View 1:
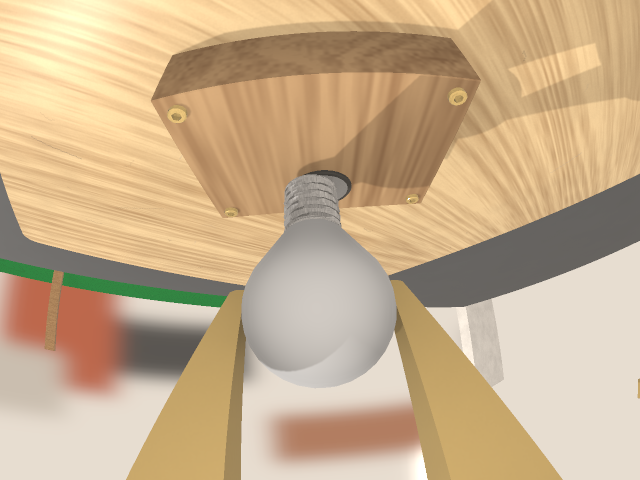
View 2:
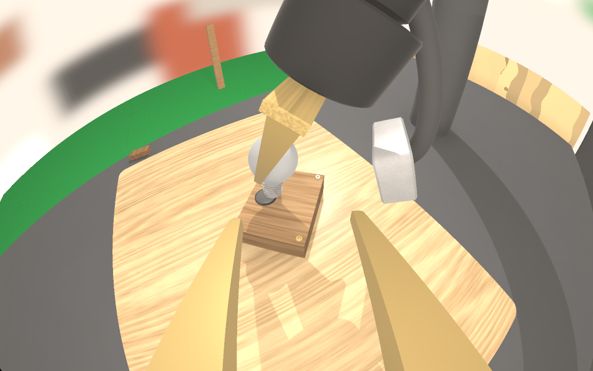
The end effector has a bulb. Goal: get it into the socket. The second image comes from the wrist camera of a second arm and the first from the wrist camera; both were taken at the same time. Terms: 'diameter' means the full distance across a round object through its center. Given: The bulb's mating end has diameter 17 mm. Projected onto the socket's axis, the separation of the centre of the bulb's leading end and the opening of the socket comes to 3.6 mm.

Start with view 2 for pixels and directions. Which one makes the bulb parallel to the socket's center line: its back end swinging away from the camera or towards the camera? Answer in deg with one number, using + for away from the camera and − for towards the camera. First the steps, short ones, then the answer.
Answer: Leading end at (272, 191)
20 mm back along its center line: (272, 176)
If it were straight, that would be at (269, 175)
The difference has a component of 1.1 px towards the camera
At about 0.81 px/mm, that's 1.1 / 0.81 = 1.4 mm
Its back end leans asin(1.4 / 20) = 4° that way, so its leading end points away from the camera
Final answer: 4
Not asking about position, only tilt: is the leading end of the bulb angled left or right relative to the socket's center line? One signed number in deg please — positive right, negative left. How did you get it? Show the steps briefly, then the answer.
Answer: Leading end at (272, 191)
20 mm back along its center line: (272, 176)
If it were straight, that would be at (269, 175)
The difference has a component of 2.9 px right
At about 1.19 px/mm, that's 2.9 / 1.19 = 2.4 mm
Its back end leans asin(2.4 / 20) = 7° that way, so its leading end points left
Final answer: -7
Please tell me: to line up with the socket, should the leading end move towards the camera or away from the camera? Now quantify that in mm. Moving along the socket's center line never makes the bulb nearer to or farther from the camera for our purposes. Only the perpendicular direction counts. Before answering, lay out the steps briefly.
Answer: View 2: leading end at (272, 191), socket at (265, 196)
View 1: leading end at (310, 191), socket at (321, 190)
Let g be the gap along the axis, d the offset away from view 2's camera, and s the offset to the right in view 2
s ≈ 7.1 mm
In view 2 it looks 2.7 mm out along the axis: 0.67 g + 0.74 d - 0.02 s = 2.7
In view 1 it looks -3.7 mm across the axis (right is positive): -0.89 d - 0.46 s = -3.7
Solving: g = 3.7 mm, d = 0.5 mm
Final answer: 0.5 mm towards
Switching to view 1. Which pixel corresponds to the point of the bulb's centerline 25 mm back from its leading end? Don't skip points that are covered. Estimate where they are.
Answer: (315, 261)
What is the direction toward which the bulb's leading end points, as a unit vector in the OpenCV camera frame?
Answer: [-0.07, -0.85, 0.52]
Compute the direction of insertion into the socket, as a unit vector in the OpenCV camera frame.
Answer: [-0.07, -0.92, 0.39]
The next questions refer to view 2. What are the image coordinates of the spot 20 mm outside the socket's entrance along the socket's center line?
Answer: (262, 180)
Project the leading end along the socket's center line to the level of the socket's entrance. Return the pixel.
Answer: (273, 194)
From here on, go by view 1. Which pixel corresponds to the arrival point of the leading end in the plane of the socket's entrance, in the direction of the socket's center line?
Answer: (309, 181)
